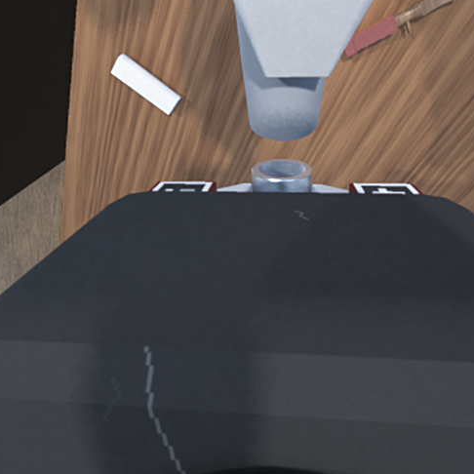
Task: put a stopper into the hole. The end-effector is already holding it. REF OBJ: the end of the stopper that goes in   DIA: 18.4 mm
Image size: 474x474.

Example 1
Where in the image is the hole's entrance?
[282, 168]
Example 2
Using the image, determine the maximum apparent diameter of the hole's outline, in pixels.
46
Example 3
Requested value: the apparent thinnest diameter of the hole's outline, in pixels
17
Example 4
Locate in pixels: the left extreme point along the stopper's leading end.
[249, 120]
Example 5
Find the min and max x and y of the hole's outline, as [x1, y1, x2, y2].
[258, 160, 305, 177]
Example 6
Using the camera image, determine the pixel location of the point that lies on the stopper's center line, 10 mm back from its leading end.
[284, 82]
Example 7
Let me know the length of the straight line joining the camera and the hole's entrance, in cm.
12.6 cm
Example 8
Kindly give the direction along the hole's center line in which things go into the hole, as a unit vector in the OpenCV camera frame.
[0.02, 0.91, 0.42]
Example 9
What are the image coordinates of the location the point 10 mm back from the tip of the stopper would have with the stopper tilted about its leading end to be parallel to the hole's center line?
[283, 78]
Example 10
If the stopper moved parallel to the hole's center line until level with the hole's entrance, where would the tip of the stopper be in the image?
[282, 220]
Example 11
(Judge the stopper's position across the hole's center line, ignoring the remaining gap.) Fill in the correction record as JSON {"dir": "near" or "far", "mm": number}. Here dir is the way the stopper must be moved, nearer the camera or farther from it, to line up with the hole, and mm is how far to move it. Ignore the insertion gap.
{"dir": "far", "mm": 41.4}
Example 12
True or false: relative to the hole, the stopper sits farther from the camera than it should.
False
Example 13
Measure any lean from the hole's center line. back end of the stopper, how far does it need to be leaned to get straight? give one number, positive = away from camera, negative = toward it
+21°
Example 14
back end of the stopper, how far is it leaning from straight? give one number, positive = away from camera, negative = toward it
-21°
